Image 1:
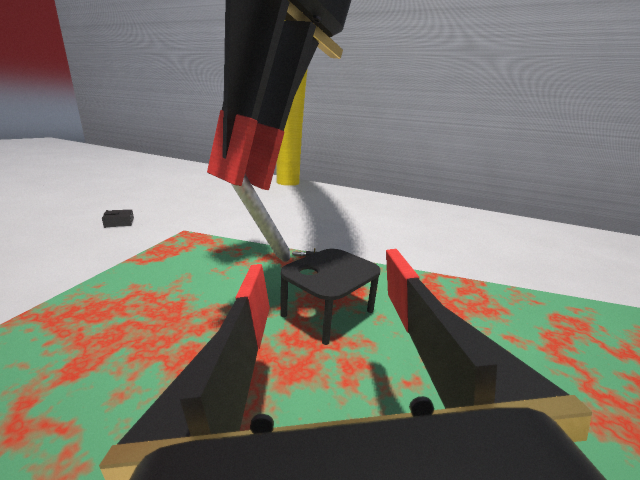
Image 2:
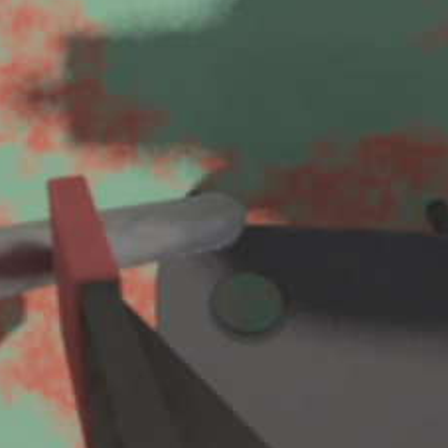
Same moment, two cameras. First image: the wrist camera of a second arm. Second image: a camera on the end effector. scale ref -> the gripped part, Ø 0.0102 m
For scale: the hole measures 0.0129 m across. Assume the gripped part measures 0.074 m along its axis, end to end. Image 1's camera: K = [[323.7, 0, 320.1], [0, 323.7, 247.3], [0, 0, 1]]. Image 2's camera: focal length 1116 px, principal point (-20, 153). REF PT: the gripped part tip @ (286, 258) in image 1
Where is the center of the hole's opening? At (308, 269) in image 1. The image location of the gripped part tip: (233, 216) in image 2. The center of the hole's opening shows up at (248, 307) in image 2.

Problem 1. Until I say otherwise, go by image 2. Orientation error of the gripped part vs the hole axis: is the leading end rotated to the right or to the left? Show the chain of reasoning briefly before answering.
Leading end at (233, 216)
50 mm back along its center line: (70, 247)
If it were straight, that would be at (223, 315)
The difference has a component of 160.2 px to the left
At about 6.73 px/mm, that's 160.2 / 6.73 = 23.8 mm
Its rear end leans asin(23.8 / 50) = 28° that way, so its leading end points to the right
Answer: Right

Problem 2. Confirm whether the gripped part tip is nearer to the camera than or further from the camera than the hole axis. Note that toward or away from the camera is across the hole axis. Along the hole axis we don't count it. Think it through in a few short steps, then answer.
Image 2: leading end at (233, 216), hole at (248, 307)
Image 1: leading end at (286, 258), hole at (308, 269)
Let g be the gap along the axis, d the offset away from image 2's camera, and s the offset to the right in image 2
s ≈ -3.8 mm
In image 2 it looks -16.6 mm out along the axis: 0.36 g + 0.93 d + 0.02 s = -16.6
In image 1 it looks 6.8 mm out along the axis: 0.89 g - 0.33 d + 0.33 s = 6.8
Solving: g = 2.2 mm, d = -18.6 mm
Answer: Nearer

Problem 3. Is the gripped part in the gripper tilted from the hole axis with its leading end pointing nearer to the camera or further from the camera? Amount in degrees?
Further, 8°

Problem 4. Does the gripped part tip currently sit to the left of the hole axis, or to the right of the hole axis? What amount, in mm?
Left, 3.8 mm
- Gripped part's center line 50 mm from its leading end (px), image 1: (251, 201)
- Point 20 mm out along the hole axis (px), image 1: (310, 242)
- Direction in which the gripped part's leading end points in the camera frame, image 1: [0.36, 0.72, 0.59]
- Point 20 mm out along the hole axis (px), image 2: (246, 348)
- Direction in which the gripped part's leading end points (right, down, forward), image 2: [0.67, -0.05, 0.74]
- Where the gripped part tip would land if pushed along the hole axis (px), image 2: (233, 213)
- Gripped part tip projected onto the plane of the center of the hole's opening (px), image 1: (286, 261)
